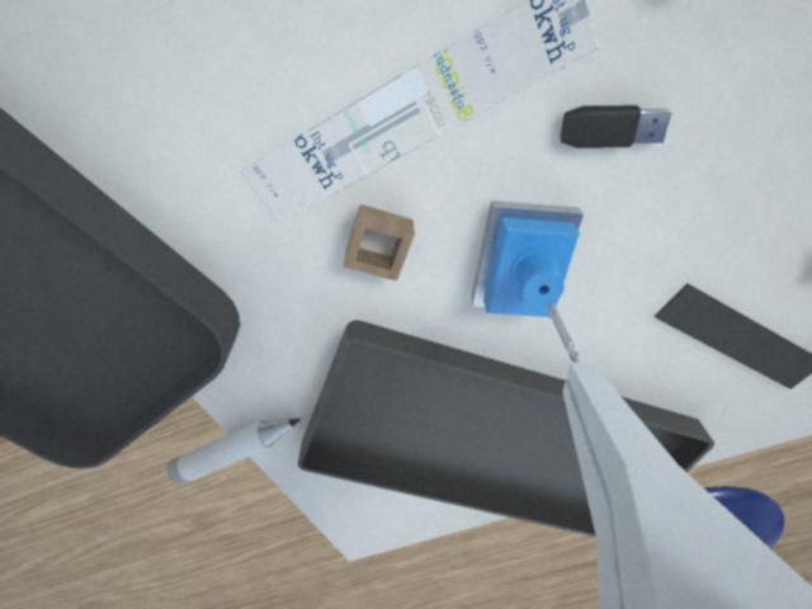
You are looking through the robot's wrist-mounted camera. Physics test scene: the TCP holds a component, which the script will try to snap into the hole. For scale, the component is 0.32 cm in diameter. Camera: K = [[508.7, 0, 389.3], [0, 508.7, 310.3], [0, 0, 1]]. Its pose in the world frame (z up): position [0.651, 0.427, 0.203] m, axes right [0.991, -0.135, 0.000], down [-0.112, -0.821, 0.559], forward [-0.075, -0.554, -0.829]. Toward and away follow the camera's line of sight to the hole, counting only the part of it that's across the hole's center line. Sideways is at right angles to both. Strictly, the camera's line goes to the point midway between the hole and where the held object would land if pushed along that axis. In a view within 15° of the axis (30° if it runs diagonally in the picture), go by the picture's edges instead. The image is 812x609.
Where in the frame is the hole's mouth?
(543, 290)
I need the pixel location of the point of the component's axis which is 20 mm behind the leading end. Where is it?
(565, 337)
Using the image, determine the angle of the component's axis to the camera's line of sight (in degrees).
37
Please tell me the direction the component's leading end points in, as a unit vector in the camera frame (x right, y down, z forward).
[0.00, -0.55, 0.84]
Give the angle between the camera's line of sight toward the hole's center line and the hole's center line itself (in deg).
35
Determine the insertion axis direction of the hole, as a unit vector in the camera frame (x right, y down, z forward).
[0.00, -0.56, 0.83]
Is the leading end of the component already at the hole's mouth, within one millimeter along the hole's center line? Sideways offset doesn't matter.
no
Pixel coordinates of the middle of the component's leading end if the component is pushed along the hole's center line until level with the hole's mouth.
(545, 295)
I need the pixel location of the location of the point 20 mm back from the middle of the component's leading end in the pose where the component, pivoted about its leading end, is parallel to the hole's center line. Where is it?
(565, 337)
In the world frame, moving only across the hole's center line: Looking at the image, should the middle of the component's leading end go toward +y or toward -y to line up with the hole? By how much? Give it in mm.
2.5 mm +y
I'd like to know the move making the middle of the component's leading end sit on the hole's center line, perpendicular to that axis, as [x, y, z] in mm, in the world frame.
[-0.6, 2.5, 0.0]
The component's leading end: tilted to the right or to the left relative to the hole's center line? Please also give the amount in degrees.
0°
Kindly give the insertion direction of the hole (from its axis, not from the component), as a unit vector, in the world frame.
[0.00, 0.00, -1.00]
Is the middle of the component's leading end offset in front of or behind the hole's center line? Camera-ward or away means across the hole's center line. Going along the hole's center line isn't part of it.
behind
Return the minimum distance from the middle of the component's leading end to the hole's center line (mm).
2.5
